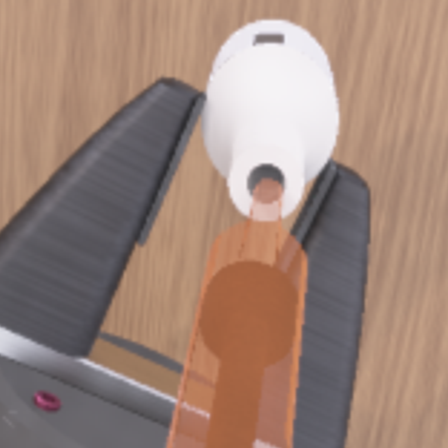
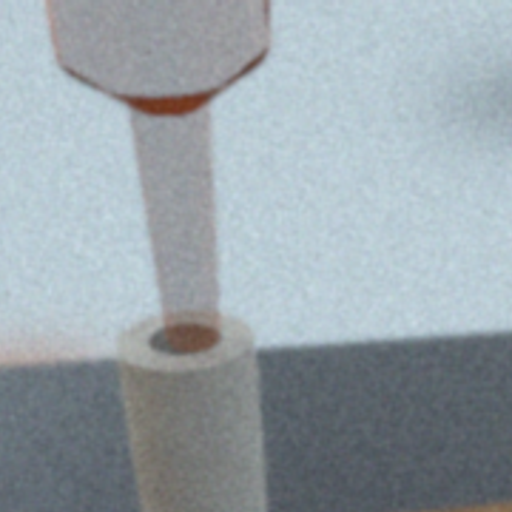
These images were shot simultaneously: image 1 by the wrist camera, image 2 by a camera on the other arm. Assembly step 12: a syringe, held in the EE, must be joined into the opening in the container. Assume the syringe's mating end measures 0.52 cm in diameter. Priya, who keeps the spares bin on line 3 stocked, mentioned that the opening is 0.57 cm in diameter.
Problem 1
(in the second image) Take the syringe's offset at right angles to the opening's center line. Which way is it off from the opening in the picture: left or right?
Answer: Right

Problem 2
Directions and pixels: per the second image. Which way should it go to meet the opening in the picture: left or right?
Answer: Left

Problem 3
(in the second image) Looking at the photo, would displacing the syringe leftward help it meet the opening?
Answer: Yes

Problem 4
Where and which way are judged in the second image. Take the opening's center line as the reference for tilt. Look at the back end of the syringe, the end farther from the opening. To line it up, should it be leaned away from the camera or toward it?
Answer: Away

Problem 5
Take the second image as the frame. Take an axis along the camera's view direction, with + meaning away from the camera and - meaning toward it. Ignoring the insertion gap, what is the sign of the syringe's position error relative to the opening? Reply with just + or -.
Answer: -
